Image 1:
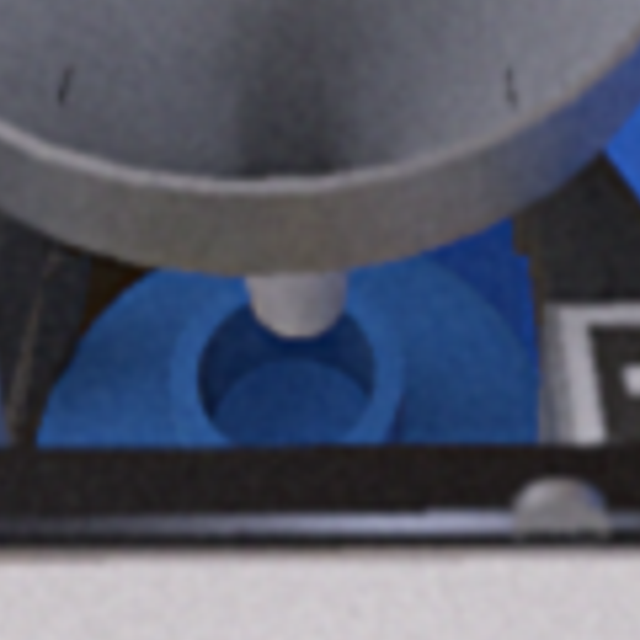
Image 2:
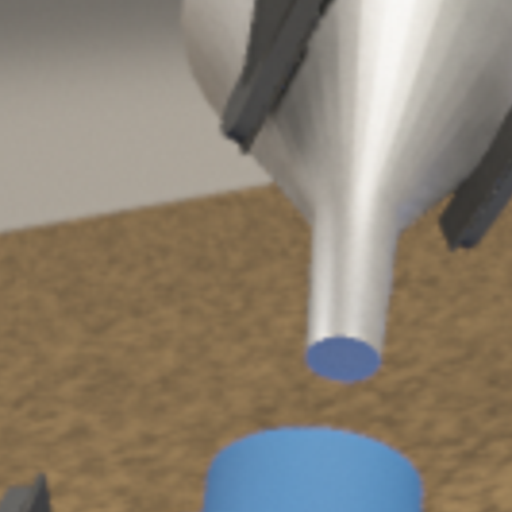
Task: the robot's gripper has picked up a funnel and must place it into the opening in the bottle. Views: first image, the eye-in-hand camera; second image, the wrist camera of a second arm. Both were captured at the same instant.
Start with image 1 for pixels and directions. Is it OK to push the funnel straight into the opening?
Yes. It's lined up and straight, so guide it straight in.
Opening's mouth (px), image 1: (286, 373)
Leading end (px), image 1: (299, 291)
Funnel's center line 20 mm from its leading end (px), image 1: (293, 191)
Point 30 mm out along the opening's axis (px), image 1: (270, 236)
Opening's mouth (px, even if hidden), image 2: (314, 488)
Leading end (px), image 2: (343, 359)
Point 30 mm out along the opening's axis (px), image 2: (328, 298)
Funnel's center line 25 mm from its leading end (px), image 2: (356, 218)
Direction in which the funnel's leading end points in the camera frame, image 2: [-0.07, 0.84, -0.53]
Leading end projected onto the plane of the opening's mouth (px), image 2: (334, 491)
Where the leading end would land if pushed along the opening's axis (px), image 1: (307, 379)

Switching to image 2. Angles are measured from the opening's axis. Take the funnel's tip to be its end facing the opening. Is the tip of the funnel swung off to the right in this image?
No.

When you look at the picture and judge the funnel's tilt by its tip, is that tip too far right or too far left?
The tip is too far left.
